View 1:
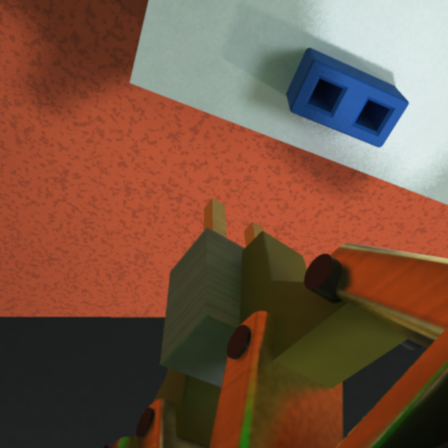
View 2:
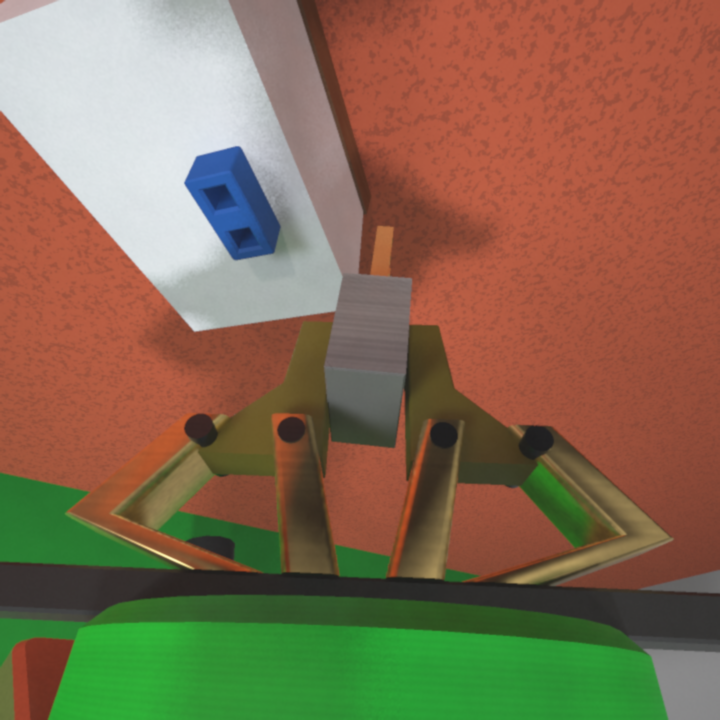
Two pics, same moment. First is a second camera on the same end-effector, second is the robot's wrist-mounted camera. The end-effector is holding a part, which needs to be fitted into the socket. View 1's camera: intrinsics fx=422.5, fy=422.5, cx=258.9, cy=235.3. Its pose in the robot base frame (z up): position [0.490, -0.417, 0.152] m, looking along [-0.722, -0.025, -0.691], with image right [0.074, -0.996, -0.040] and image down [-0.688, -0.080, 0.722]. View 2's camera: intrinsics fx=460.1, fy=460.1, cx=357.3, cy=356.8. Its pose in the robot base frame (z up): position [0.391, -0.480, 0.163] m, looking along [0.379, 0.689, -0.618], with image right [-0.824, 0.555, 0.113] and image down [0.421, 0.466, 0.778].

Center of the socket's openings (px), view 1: [349, 107]
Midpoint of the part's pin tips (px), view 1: [234, 218]
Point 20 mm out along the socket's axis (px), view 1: [371, 146]
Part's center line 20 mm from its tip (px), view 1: [239, 271]
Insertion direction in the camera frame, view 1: [-0.03, -0.60, 0.80]
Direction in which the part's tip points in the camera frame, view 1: [-0.10, -0.58, 0.81]
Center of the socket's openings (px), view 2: [232, 221]
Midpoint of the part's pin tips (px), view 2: [383, 253]
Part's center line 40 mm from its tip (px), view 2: [366, 392]
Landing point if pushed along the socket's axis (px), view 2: [384, 241]
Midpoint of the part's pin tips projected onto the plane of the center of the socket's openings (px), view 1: [234, 208]

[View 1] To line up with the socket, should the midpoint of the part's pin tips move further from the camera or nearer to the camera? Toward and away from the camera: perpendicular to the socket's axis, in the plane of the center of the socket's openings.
Nearer

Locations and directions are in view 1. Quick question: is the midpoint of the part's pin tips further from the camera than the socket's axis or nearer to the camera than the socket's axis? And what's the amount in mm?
Further, 20 mm

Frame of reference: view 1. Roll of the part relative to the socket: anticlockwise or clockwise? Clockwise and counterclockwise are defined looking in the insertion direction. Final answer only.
Clockwise

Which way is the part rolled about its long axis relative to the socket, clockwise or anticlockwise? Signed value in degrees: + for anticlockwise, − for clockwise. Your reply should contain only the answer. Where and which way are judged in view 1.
-15

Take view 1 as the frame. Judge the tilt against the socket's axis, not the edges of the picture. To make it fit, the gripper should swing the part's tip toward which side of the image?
Right

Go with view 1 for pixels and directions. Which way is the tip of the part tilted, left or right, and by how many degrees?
Left, 4 degrees
